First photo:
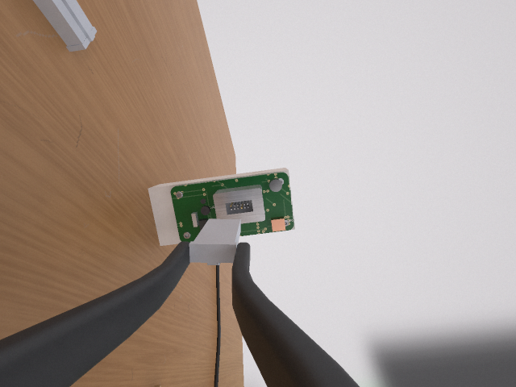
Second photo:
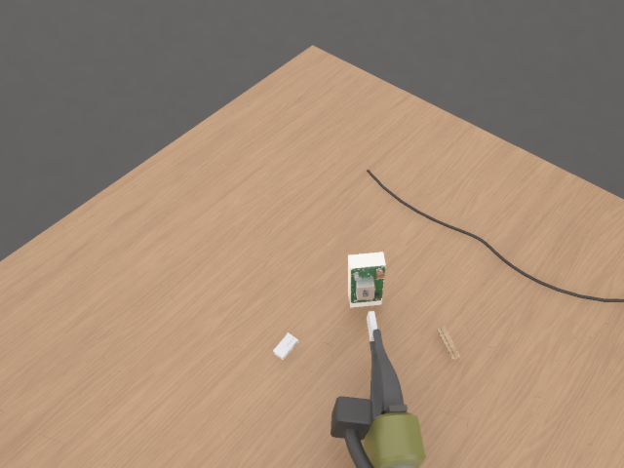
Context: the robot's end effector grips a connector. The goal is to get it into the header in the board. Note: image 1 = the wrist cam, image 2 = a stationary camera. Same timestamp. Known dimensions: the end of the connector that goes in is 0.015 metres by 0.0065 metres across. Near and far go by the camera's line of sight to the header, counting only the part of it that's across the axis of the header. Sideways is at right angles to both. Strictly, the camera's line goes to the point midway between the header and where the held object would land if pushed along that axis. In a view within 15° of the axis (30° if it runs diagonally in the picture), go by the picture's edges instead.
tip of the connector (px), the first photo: (224, 225)
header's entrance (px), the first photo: (239, 207)
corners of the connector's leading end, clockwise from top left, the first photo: (209, 218), (240, 219), (240, 232), (209, 231)
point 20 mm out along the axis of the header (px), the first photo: (235, 217)
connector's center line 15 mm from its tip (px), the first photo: (219, 237)
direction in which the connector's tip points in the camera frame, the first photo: [0.01, -0.17, 0.99]
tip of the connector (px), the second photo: (370, 314)
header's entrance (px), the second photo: (365, 293)
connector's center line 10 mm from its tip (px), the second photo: (371, 322)
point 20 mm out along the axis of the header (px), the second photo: (368, 308)
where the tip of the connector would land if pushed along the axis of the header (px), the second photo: (367, 295)
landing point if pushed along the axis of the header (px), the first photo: (230, 211)
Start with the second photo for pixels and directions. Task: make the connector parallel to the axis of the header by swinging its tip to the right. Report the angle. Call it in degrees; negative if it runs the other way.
0.5
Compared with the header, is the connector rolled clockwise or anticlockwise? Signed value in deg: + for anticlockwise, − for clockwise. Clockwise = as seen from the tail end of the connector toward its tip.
-8.1
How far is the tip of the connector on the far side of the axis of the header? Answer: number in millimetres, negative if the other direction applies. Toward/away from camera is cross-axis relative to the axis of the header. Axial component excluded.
5.3
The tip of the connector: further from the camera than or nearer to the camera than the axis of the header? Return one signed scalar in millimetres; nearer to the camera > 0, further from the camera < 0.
-5.3
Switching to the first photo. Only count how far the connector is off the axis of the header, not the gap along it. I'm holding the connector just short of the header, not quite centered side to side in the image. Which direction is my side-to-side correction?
Rightward.
